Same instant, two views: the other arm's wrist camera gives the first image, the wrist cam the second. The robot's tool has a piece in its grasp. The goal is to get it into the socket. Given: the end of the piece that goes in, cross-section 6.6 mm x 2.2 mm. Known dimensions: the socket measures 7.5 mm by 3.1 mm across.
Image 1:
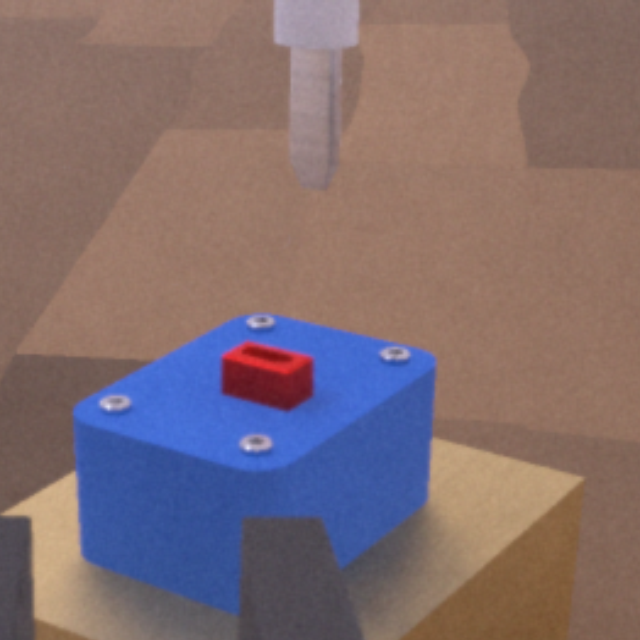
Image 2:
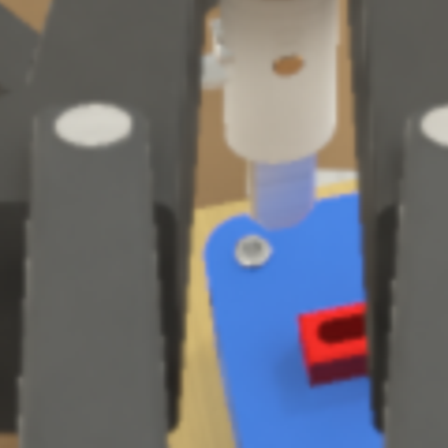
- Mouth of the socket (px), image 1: (267, 354)
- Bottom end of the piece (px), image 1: (314, 187)
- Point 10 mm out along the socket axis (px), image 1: (267, 281)
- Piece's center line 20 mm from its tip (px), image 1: (316, 16)
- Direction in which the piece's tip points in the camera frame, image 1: [0.04, 0.89, 0.46]
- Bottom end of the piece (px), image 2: (281, 223)
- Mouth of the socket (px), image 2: (350, 327)
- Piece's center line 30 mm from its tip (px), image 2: (279, 47)
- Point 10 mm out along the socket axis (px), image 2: (349, 279)
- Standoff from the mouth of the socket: 23.1 mm
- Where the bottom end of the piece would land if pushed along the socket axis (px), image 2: (290, 339)
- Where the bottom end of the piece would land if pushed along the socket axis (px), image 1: (310, 365)
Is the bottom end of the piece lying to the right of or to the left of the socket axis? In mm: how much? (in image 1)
Right, 5.5 mm
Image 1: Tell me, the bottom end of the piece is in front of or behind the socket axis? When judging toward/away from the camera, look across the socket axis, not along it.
In front
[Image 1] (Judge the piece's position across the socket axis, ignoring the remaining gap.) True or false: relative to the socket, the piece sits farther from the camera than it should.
False
